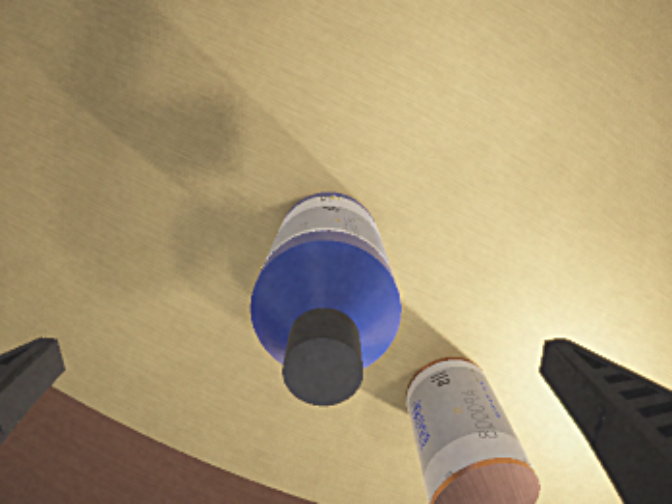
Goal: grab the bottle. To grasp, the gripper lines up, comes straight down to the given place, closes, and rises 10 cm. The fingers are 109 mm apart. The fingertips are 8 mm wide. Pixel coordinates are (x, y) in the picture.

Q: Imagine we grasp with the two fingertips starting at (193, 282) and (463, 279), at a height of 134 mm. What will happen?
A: It slips out as the fingers close.
